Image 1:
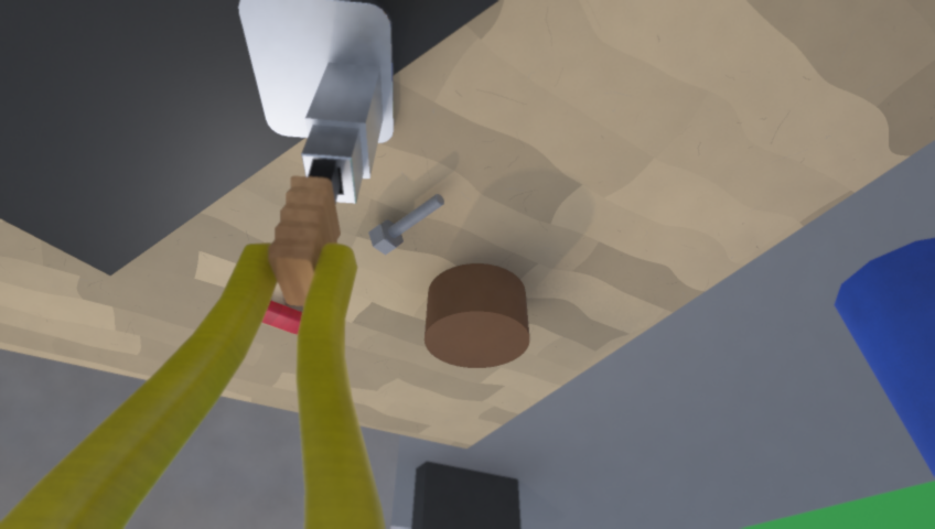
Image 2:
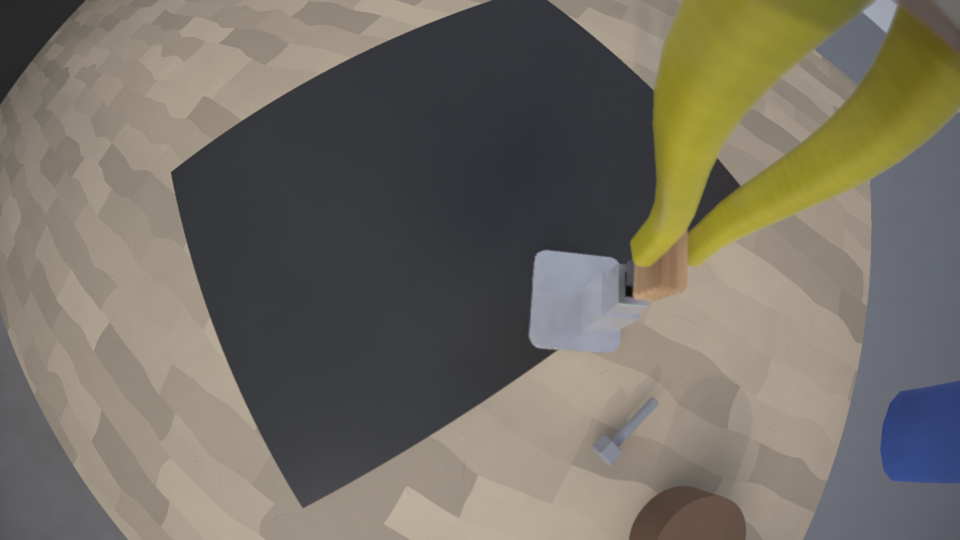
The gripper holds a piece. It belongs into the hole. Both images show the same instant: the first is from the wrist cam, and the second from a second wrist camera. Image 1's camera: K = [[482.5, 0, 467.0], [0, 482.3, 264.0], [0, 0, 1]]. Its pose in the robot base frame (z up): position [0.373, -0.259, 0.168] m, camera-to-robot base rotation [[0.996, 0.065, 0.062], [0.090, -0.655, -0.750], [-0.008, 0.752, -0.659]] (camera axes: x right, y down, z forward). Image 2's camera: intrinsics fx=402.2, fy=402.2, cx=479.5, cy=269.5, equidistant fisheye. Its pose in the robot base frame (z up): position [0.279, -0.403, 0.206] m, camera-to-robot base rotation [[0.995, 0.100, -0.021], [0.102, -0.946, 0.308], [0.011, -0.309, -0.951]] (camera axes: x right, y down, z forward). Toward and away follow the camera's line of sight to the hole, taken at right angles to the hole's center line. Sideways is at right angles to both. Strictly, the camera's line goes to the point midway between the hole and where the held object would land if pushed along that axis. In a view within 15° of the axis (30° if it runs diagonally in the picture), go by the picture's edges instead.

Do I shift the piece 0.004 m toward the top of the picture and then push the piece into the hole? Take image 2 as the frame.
Not yet. That move goes the wrong way. Tilt the piece's back end 7.1 deg toward the top of the picture, pivoting on its tip. Move the piece 0.004 m toward the bottom of the picture. Then guide it straight in.

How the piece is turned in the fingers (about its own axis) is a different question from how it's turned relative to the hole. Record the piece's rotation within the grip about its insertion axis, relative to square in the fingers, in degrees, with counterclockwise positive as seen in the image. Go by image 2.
-6.9°

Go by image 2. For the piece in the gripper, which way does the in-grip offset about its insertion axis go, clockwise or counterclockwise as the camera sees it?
clockwise
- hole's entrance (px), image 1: (329, 180)
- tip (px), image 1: (327, 171)
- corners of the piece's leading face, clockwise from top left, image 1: (313, 158), (336, 160), (340, 183), (318, 181)
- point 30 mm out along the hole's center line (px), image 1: (307, 254)
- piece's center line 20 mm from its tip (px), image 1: (313, 224)
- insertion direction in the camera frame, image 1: [0.01, -0.75, 0.66]
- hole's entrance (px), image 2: (633, 285)
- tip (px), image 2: (633, 274)
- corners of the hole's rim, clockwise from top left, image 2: (624, 271), (641, 273), (641, 298), (625, 296)
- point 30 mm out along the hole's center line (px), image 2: (664, 261)
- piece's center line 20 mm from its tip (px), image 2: (652, 265)
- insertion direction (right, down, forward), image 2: [-0.01, 0.31, 0.95]
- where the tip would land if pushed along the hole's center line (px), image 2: (632, 275)
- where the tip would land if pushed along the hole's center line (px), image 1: (327, 169)

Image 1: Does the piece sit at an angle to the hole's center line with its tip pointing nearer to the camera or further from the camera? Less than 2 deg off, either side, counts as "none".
nearer
